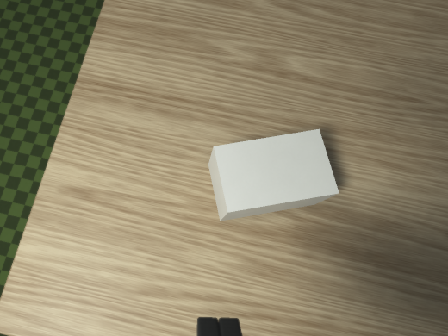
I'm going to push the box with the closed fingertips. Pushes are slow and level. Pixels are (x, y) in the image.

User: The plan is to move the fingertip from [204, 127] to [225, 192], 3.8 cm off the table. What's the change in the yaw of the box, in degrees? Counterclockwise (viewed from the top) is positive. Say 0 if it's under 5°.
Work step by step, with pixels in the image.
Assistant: In the image, it goes mostly down.
The center of mass is at [267, 177]. Projected to the push's height, it's at [271, 173].
The push's line passes left of the center of mass.
Pushing down, left of the center of mass, turns it counterclockwise.
Answer: 40
